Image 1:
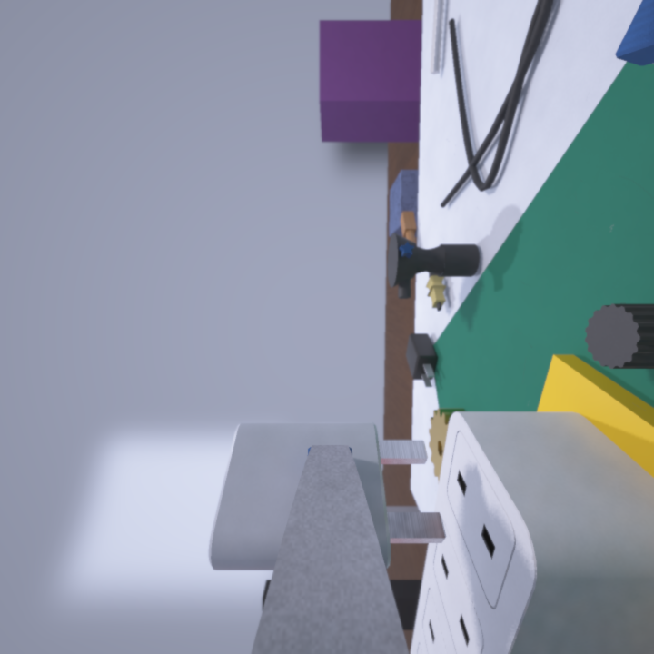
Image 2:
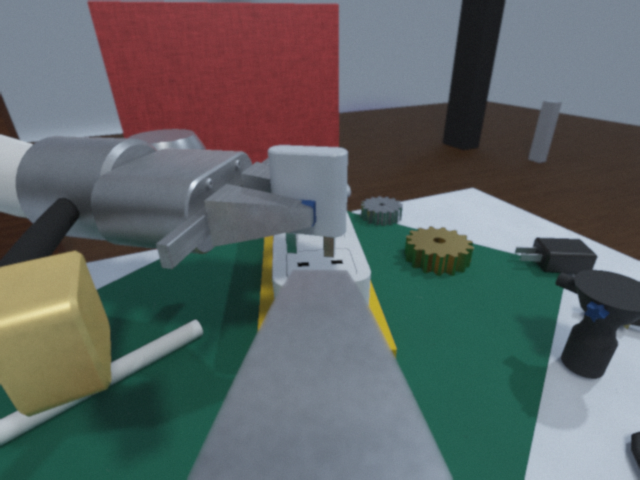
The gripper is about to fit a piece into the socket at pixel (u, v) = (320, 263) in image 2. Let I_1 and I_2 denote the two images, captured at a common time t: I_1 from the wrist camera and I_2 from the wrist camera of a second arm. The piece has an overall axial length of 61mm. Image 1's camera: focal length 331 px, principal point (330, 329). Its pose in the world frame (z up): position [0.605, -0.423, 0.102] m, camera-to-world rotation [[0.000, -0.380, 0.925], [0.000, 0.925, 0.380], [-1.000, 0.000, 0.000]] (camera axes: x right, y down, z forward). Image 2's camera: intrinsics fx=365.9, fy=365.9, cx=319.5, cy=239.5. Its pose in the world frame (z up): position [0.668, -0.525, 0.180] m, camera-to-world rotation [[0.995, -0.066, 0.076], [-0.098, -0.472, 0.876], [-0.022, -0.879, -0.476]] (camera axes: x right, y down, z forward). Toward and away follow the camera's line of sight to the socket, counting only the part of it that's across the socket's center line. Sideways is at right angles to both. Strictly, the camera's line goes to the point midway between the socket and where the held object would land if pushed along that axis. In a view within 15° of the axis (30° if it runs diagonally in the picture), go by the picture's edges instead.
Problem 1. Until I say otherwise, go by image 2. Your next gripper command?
Twist the piece 19° anticlockwise, as seen from its back end. Move the piece 0.0054 m to the right and 0.0181 m away from the viewer. Then guide it straight in.
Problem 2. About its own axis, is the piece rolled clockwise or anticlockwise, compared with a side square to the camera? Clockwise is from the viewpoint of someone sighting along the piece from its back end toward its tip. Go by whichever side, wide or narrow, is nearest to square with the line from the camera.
clockwise
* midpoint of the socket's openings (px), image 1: (473, 509)
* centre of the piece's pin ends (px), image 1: (433, 486)
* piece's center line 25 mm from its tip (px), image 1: (349, 486)
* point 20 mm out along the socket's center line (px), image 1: (414, 509)
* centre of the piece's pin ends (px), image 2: (311, 254)
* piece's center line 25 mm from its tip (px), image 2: (309, 215)
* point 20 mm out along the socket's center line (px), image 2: (319, 235)
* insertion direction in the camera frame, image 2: [0.02, 0.88, 0.48]
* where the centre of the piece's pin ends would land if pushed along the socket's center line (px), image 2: (312, 279)
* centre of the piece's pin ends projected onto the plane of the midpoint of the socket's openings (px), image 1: (492, 486)
